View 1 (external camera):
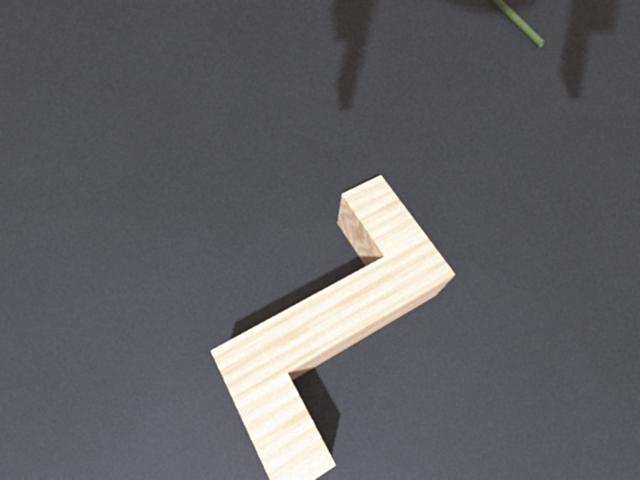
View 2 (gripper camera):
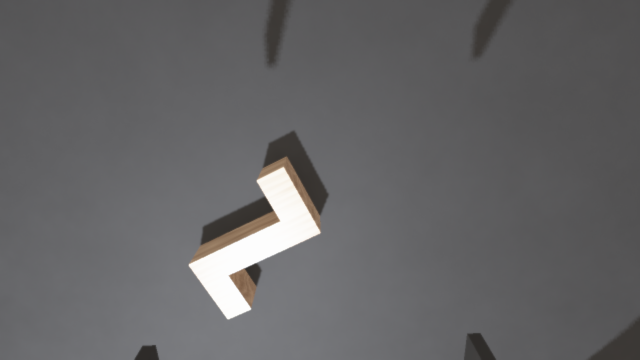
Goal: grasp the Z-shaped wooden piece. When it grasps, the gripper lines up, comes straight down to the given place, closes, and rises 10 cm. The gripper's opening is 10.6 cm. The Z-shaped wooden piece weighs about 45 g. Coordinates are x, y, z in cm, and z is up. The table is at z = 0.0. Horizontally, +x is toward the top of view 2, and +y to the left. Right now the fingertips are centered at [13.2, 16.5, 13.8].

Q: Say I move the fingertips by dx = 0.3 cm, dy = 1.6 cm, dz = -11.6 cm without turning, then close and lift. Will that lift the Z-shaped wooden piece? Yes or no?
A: Yes

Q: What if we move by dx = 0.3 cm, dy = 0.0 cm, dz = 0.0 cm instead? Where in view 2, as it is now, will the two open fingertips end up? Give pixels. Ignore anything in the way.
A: [159, 355] and [465, 343]

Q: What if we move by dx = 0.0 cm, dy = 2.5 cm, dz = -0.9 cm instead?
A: [104, 342] and [388, 332]

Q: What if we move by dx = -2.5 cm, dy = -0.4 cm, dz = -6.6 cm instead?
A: [224, 299] and [417, 292]

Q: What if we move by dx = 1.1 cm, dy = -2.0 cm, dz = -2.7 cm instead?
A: [231, 288] and [490, 279]
